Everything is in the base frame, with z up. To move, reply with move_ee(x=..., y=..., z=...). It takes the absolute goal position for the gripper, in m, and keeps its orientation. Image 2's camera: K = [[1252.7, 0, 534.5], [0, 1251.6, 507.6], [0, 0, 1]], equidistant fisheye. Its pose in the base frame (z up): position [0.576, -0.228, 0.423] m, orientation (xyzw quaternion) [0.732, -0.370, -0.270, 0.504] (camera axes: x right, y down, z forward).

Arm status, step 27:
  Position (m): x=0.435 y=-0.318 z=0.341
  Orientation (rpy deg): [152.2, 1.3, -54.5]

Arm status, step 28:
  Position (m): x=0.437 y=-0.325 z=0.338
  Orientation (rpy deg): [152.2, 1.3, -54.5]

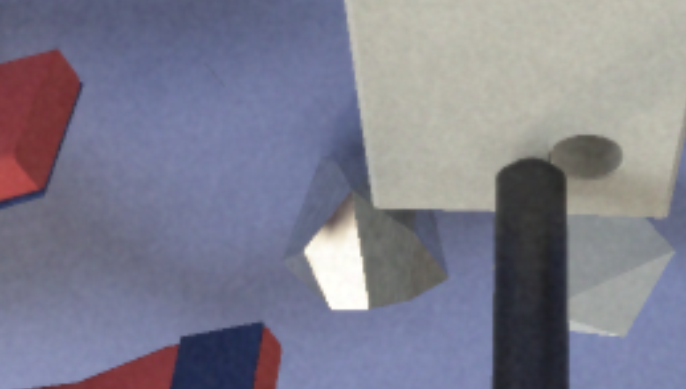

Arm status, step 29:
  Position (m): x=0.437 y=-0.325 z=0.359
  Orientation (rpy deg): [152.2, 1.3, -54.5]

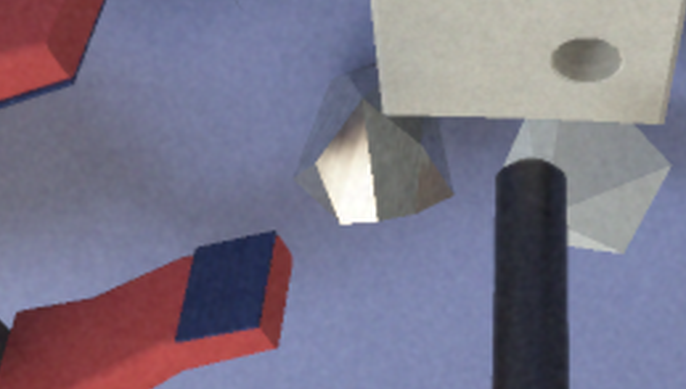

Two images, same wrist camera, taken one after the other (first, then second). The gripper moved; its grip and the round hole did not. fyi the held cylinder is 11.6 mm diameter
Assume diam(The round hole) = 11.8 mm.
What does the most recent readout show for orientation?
[152.2, 1.3, -54.5]
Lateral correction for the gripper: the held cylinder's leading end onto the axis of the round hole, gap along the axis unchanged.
move_ee(x=0.444, y=-0.331, z=0.359)
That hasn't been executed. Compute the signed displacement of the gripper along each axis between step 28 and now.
x=0.000 y=0.000 z=0.021
